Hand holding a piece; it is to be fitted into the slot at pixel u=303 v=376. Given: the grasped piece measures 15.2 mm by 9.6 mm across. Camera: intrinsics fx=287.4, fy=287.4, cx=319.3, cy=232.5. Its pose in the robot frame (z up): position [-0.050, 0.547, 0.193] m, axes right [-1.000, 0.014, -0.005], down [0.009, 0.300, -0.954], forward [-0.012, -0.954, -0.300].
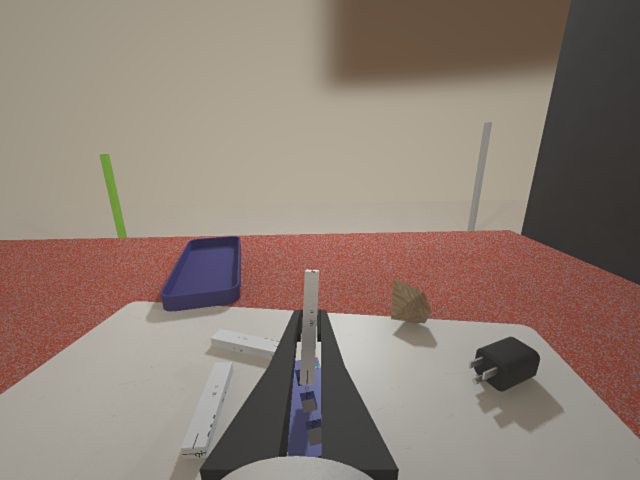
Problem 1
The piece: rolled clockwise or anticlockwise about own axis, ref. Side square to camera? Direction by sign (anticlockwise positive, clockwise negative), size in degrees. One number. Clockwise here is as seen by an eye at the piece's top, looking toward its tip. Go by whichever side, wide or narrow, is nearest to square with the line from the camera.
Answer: -1
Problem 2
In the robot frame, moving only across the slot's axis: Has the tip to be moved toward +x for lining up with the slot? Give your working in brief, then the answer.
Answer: Move to the right ≈ -2.9 mm, along [-1.00, -0.05, 0.00]
Move further from the camera ≈ 18.6 mm, along [0.05, -1.00, 0.00]
x: -2.9 × -1.0 + 18.6 × 0.05 = 3.8 mm
Answer: Yes
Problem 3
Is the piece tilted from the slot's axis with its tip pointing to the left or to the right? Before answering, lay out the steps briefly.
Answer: Tip at (307, 380)
50 mm back along its center line: (310, 306)
If it were straight, that would be at (305, 317)
The difference has a component of 5.4 px to the right
At about 1.5 px/mm, that's 5.4 / 1.5 = 3.6 mm
Its top leans asin(3.6 / 50) = 4° that way, so its tip points to the left
Answer: Left
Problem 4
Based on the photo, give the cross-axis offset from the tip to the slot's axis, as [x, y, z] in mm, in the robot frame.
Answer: [3.9, -18.4, 0.0]
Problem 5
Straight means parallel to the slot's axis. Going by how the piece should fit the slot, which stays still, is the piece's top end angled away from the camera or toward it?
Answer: The top end is angled 21 degrees away from the camera.
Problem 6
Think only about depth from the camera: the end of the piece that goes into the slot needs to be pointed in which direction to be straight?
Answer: Away from the camera
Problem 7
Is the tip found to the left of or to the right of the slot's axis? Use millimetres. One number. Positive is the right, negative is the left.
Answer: 2.9
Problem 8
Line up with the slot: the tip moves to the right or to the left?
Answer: Left
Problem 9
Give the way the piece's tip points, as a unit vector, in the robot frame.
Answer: [0.05, 0.35, -0.93]
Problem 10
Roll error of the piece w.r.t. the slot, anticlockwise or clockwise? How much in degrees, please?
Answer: Clockwise, 13°
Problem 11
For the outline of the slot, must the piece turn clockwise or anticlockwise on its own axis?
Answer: Anticlockwise
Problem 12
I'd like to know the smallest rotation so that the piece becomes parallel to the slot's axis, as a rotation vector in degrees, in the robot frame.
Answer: [-21, 3, 0]
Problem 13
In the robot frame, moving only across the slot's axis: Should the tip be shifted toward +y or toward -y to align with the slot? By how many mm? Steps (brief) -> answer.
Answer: Move to the right ≈ -2.9 mm, along [-1.00, -0.05, 0.00]
Move further from the camera ≈ 18.6 mm, along [0.05, -1.00, 0.00]
y: -2.9 × -0.05 + 18.6 × -1.0 = -18.5 mm
Answer: -y, 18.5 mm
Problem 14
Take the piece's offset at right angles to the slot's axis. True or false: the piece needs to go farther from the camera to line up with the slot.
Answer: True
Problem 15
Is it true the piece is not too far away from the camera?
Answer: Yes
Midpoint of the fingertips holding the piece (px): (310, 312)
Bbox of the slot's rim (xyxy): [295, 368, 311, 386]
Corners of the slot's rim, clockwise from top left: (295, 370), (307, 368), (311, 383), (298, 386)
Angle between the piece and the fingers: 112°
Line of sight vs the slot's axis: 46°
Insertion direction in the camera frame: [0.00, 0.95, 0.30]
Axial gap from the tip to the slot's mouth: 14.8 mm
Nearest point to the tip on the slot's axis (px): (302, 360)
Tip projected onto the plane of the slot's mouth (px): (307, 396)
